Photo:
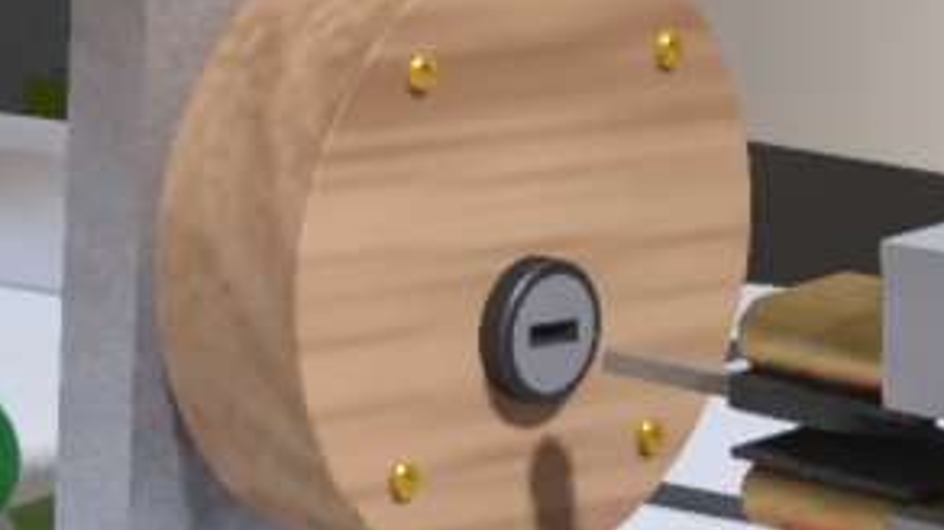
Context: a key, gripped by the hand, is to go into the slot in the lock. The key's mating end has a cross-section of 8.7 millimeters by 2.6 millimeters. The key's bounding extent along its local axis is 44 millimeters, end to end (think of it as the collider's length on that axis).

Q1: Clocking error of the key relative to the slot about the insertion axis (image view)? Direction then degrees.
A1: CW 8 deg
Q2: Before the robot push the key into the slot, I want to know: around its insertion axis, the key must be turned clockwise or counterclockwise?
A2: Counterclockwise
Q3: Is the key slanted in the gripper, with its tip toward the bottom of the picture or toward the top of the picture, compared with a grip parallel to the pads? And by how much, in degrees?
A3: 0 deg
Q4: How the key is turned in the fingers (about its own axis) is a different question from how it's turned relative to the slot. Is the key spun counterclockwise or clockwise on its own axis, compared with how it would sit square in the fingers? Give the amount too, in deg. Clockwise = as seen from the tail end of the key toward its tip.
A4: clockwise, 13 deg
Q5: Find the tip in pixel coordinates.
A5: [610, 358]
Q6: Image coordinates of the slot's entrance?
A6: [553, 333]
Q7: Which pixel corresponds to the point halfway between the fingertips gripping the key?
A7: [792, 396]
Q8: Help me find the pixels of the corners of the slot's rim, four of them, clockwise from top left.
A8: [528, 325], [579, 317], [577, 341], [527, 349]
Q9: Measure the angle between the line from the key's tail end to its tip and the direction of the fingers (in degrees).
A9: 1 deg
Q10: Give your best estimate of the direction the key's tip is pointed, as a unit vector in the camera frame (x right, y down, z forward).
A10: [-0.58, -0.08, 0.81]
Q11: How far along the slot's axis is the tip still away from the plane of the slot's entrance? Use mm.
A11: 9.1 mm
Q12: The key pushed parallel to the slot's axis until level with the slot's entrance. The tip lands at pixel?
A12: [553, 344]
